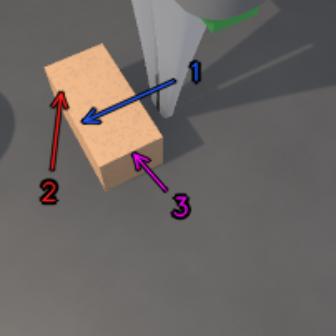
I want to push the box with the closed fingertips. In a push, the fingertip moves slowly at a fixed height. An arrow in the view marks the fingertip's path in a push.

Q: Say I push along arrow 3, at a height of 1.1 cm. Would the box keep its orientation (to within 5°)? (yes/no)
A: yes
